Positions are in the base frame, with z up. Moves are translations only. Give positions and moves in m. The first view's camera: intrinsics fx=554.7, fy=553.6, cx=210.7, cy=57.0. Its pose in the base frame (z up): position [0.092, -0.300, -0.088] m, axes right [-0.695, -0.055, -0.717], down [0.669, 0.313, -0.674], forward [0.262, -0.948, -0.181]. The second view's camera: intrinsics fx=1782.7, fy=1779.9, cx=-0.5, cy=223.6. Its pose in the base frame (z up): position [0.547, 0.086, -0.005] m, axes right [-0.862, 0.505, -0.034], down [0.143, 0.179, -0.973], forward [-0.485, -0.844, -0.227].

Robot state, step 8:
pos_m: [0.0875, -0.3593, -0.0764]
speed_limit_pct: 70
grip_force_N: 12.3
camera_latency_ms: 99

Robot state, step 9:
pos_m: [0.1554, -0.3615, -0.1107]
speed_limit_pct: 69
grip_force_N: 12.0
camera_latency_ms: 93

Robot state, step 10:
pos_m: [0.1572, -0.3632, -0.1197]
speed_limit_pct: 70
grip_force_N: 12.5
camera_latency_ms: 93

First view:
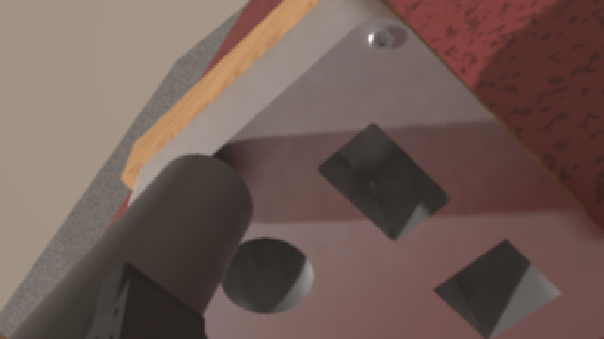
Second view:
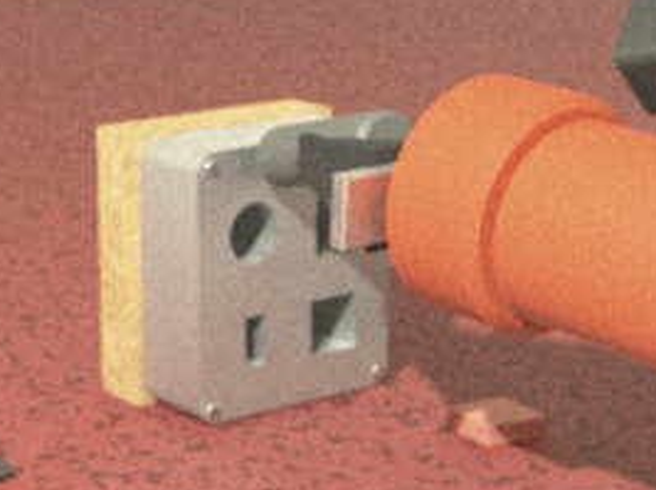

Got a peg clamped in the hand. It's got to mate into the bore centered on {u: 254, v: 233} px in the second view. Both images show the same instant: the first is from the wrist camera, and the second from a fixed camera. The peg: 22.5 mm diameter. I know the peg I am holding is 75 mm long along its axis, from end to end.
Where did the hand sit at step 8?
[0.0875, -0.3593, -0.0764]
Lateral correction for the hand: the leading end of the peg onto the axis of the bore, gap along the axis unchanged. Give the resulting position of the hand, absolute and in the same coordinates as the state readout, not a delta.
[0.1657, -0.3632, -0.1476]
